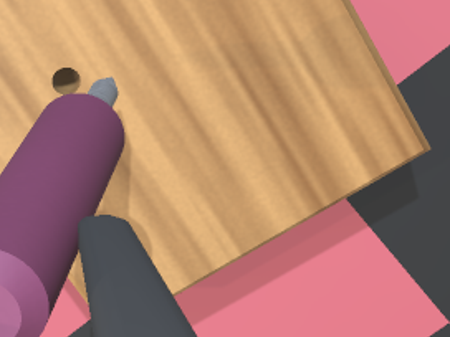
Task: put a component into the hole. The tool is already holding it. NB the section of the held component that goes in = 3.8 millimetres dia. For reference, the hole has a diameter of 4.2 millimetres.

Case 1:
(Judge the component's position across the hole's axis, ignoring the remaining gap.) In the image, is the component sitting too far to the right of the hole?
Yes
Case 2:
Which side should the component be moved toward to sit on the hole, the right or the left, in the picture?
left
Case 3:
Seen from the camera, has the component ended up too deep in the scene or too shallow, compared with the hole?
Too shallow
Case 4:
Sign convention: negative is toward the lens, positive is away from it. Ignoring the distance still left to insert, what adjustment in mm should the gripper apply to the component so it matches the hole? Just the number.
1.5
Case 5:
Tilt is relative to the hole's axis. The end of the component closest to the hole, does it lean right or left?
It leans right.
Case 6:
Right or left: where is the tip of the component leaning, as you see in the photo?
right
